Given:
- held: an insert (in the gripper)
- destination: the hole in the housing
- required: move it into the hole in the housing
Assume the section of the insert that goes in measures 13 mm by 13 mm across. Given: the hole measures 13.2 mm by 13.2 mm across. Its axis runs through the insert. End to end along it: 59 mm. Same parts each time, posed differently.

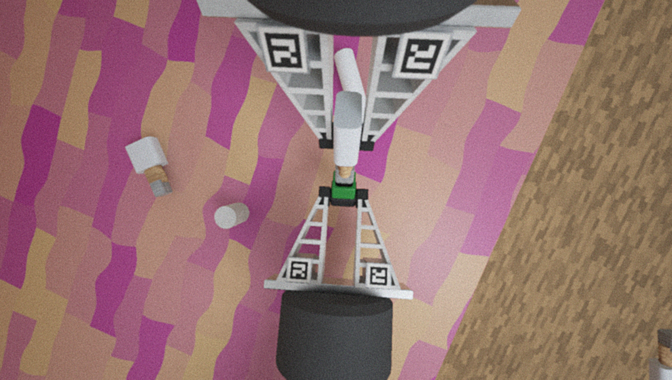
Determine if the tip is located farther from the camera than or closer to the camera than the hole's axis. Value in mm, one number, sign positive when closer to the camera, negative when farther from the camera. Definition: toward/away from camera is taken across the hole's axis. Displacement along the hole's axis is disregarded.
0
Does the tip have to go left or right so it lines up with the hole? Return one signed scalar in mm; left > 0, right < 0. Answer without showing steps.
0
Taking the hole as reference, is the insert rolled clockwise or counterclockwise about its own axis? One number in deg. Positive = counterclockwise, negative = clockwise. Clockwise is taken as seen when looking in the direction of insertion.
0.0
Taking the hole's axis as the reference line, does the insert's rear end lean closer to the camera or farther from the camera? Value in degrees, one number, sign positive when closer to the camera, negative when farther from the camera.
0.0

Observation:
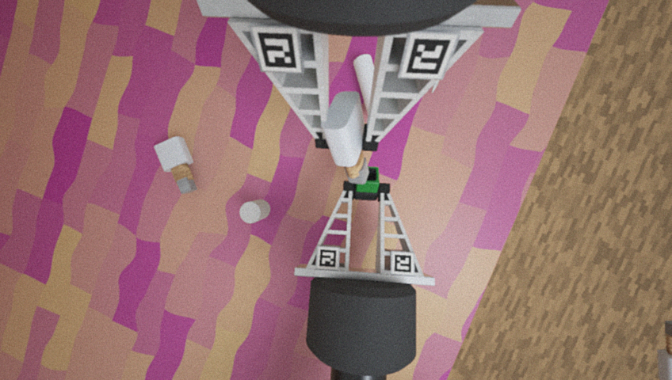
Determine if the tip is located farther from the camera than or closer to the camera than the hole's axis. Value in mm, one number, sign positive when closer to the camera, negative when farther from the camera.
14
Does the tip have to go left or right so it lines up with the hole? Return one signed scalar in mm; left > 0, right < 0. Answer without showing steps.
-7
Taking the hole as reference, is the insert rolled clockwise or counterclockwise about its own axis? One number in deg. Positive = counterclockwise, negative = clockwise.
-15.0

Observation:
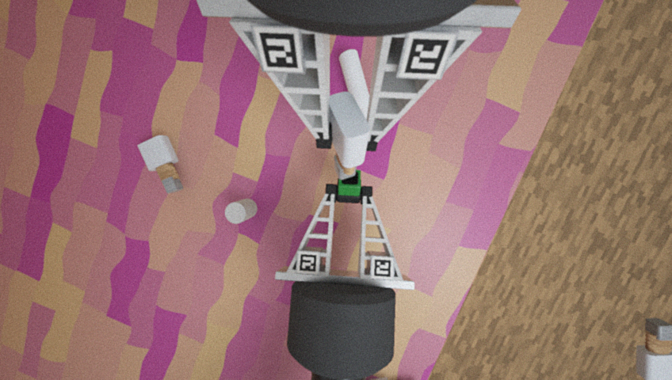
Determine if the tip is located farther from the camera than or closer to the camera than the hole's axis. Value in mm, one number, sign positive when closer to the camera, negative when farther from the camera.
3
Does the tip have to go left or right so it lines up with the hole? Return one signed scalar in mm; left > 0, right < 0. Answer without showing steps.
-4
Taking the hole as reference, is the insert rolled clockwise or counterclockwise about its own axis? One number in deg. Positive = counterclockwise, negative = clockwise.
23.9
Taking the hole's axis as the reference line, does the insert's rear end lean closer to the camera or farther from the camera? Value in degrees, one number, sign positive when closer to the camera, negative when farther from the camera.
6.7

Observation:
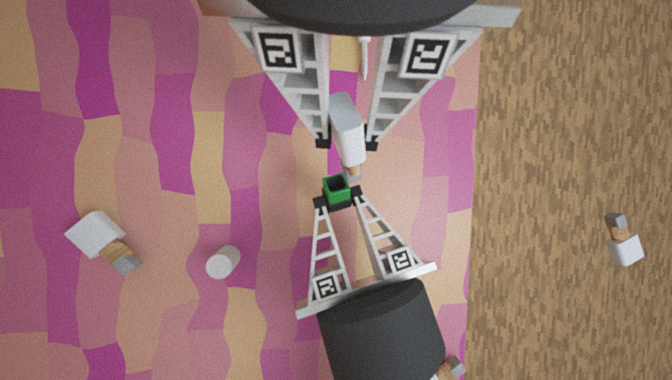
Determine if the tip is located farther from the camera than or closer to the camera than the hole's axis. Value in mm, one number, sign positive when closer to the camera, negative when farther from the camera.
-4
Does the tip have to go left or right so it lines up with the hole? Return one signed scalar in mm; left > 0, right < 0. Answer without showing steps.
12
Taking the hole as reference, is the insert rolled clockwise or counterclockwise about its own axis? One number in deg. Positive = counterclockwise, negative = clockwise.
-1.0
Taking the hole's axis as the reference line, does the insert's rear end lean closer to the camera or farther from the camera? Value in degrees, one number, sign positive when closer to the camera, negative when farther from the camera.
2.8

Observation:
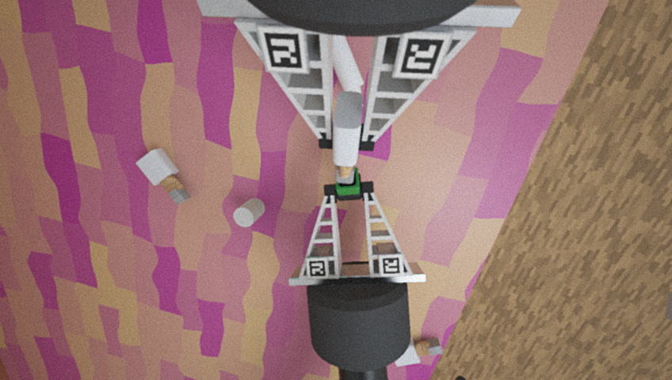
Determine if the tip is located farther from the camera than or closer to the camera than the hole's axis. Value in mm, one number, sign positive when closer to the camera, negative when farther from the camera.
-1
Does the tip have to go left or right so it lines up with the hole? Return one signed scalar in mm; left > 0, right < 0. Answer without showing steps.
-1
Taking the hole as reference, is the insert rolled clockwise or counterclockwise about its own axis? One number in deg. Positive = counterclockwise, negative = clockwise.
-7.3
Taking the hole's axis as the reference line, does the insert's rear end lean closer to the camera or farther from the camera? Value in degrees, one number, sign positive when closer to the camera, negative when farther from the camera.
-11.7

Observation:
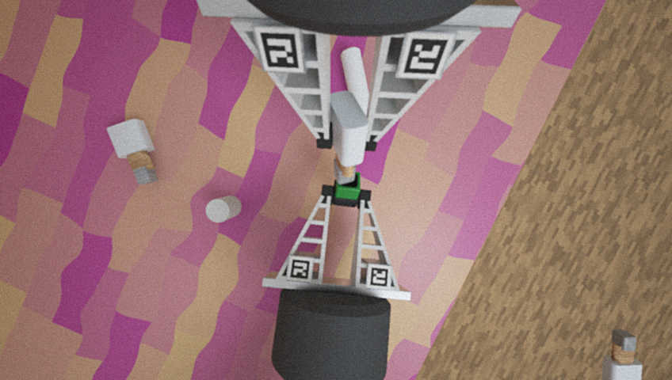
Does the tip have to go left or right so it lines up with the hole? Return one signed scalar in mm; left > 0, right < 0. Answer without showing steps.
-4
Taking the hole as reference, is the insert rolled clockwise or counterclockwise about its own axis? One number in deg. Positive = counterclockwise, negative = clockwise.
21.8

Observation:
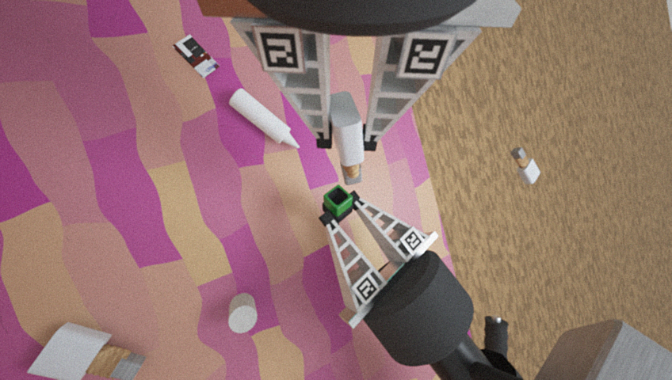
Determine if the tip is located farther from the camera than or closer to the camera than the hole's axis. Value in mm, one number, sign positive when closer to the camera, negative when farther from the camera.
-4
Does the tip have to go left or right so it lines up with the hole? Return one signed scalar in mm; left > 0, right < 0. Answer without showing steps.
10
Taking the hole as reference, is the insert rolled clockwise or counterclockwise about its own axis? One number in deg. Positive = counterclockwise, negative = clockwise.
-30.7
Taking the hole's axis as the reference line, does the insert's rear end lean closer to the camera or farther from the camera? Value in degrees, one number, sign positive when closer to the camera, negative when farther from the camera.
-1.7

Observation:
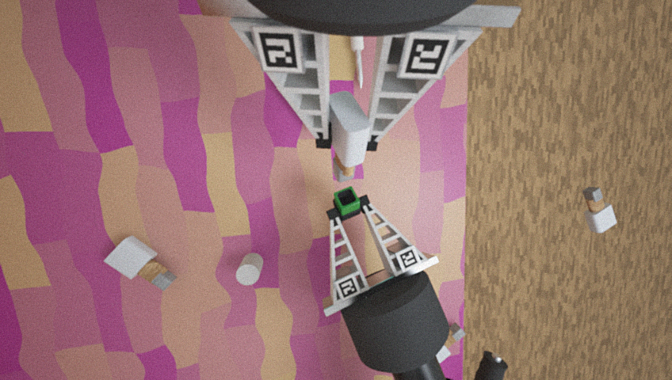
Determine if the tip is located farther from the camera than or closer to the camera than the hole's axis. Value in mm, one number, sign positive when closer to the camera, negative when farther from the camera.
-4
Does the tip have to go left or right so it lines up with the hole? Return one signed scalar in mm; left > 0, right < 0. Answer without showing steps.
-2
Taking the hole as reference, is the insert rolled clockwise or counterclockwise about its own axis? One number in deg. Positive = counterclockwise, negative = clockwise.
-1.0
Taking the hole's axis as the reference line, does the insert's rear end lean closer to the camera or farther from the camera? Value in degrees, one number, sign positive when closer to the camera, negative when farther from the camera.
-2.2
